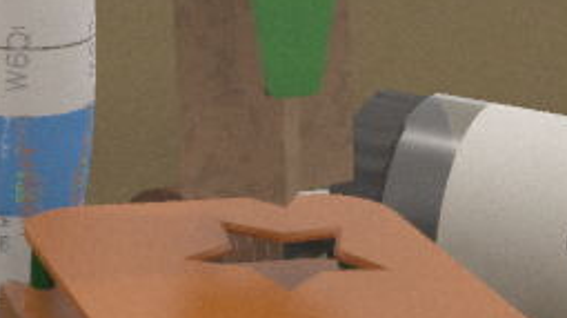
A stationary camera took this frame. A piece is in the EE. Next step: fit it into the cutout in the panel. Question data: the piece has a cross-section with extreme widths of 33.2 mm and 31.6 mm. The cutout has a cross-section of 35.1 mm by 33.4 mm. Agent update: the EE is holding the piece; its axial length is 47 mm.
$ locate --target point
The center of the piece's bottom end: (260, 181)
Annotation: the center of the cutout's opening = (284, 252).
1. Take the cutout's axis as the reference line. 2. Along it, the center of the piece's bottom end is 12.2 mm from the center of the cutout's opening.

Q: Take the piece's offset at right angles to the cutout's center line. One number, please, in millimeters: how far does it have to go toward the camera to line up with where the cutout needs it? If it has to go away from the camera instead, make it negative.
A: +4.3 mm

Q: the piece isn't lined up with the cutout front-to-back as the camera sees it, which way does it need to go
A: forward, toward the camera

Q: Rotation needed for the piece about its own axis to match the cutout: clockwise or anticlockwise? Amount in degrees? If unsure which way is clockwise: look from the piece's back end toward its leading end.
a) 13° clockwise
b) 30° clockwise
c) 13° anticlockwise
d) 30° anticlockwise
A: a

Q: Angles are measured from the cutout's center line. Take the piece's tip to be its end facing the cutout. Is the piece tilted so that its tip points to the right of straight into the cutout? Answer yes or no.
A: yes

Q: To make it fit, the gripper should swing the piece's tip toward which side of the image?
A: Left
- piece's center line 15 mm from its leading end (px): (257, 104)
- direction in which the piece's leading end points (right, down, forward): [0.06, 0.98, 0.20]
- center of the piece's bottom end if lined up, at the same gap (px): (288, 190)
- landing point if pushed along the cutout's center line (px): (257, 242)
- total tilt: 5°
